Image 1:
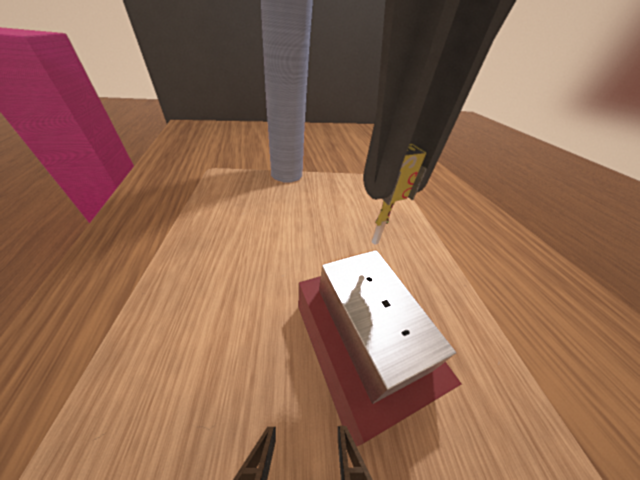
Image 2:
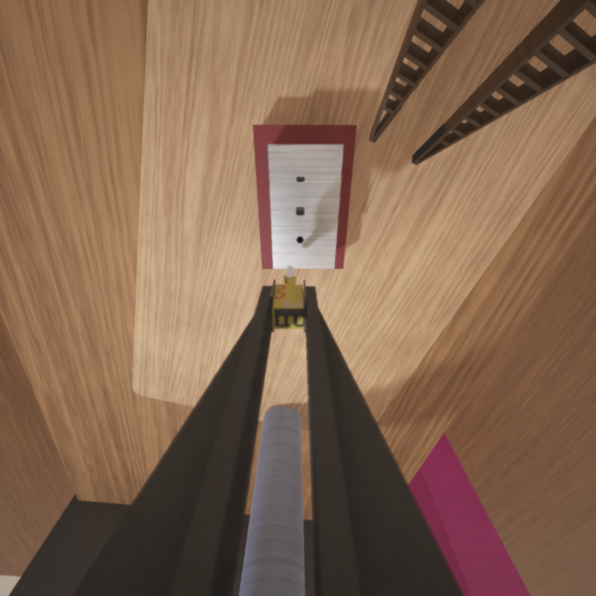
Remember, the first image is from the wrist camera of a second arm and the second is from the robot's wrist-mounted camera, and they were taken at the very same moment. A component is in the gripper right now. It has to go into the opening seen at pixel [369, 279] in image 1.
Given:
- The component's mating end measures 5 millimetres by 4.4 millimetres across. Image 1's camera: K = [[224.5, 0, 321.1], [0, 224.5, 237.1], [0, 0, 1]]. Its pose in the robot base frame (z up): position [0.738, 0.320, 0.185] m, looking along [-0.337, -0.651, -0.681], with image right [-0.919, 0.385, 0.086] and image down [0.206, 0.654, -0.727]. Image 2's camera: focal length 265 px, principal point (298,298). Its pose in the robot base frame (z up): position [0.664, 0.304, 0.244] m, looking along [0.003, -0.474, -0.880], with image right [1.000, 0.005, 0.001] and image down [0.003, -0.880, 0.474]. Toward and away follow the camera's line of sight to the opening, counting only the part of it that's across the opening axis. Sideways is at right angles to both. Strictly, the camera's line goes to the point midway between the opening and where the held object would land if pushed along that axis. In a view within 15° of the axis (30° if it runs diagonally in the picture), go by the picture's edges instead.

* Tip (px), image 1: (374,242)
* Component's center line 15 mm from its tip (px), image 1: (381,224)
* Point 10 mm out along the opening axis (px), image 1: (373,269)
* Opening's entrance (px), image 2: (300,239)
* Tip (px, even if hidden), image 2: (290,268)
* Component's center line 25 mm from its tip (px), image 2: (289,285)
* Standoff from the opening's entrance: 20.2 mm
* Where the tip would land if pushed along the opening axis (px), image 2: (290,257)
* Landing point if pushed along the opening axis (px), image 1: (367,262)
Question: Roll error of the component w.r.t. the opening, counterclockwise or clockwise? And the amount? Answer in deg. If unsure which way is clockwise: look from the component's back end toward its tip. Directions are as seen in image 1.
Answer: Unclear from this view: somewhere between 7 degrees clockwise and 25 degrees counterclockwise. I'd look again from closer, or from another side.
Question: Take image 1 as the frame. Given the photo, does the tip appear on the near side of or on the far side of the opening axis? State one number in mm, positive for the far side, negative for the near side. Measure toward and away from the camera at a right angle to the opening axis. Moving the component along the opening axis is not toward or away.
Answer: +13.3
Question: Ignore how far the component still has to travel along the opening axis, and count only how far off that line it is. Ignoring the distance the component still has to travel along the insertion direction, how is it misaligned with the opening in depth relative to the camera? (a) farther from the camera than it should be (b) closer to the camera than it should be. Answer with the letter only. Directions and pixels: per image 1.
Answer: a
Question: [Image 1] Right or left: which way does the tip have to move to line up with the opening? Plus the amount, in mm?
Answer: 4.8 mm right
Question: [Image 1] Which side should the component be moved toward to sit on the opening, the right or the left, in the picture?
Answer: right
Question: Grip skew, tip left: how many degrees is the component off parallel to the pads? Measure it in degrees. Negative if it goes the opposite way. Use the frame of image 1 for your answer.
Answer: -1
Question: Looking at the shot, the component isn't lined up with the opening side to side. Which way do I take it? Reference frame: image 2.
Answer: Right
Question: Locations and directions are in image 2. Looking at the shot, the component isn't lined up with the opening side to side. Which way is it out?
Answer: Left
